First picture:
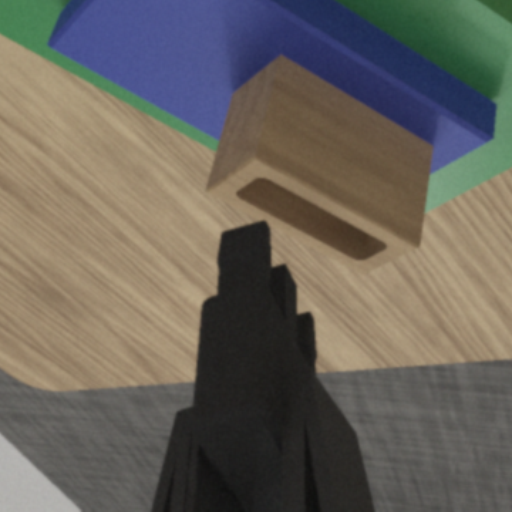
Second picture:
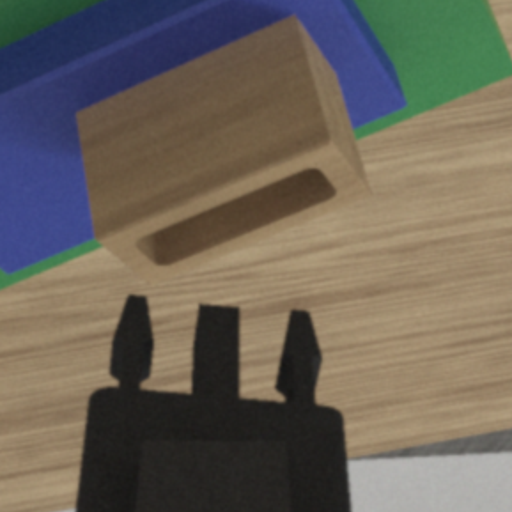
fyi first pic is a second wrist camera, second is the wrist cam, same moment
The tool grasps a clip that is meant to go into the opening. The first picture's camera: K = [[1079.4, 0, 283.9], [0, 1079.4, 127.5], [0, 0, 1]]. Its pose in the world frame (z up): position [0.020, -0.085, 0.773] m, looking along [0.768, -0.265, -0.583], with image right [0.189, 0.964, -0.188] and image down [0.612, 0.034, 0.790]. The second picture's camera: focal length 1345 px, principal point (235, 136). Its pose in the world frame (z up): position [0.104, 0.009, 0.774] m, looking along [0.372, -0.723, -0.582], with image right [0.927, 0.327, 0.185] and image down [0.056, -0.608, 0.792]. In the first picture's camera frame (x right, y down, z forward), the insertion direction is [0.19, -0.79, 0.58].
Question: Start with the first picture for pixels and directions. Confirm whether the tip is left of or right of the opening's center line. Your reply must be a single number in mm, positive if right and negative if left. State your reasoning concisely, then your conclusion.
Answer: Tip at (269, 278), opening at (312, 220)
Gap along the axis ≈ 13.8 mm
Pushed straight in, it lands at (285, 206)
Its miss has a component of 29.6 px left
Scale that way ≈ 5.94 px/mm
Offset = 29.6 / 5.94 = 5.0 mm
Answer: -5.0
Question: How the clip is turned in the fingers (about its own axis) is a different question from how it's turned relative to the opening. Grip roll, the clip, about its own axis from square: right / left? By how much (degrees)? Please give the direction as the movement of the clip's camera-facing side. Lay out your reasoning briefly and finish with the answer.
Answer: Across its tip, its midline runs from (247, 283) to (291, 272)
Square in the fingers, that would run from (248, 285) to (290, 270)
So it's rolled about 7° right
Answer: right, 7 degrees
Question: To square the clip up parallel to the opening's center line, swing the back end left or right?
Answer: left
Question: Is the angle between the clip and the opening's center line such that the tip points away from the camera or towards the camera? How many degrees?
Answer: away, 19 degrees
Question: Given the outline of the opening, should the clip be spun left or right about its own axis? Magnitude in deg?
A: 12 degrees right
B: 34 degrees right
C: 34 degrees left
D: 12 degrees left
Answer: C
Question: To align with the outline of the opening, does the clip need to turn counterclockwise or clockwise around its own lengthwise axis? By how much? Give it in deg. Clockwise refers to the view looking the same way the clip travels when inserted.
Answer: counterclockwise, 34 degrees
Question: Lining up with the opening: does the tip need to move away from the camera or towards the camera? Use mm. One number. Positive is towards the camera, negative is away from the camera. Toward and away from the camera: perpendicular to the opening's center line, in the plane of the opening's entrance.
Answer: -2.7
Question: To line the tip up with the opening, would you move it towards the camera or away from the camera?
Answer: away
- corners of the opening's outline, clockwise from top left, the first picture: (232, 194), (260, 174), (391, 246), (359, 262)
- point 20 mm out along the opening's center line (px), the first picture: (290, 326)
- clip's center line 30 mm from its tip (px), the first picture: (266, 429)
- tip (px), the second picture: (216, 324)
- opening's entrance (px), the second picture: (235, 218)
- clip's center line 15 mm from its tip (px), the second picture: (214, 411)
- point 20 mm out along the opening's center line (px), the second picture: (265, 351)
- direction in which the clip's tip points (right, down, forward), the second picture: [0.00, -0.58, 0.81]
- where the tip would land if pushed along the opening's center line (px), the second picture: (197, 234)
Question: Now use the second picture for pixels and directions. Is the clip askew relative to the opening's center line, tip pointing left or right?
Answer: right
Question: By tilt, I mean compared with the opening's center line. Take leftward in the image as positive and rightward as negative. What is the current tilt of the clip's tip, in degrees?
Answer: -8°
